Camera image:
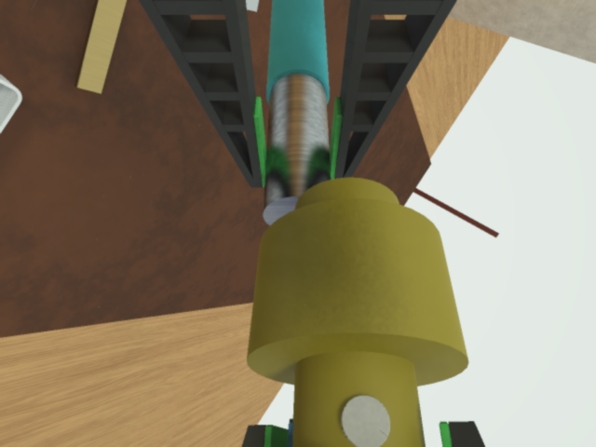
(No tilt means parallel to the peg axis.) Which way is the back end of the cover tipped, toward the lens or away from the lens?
Toward the lens

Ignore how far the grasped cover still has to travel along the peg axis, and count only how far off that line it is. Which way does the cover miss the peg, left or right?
right

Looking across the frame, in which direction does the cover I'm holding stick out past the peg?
To the right.

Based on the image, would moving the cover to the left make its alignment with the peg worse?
No

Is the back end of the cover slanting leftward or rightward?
It slants leftward.

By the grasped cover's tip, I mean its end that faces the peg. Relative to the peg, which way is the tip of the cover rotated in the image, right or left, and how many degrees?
Right, 1.8 degrees

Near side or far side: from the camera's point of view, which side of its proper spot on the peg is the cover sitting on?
Near side
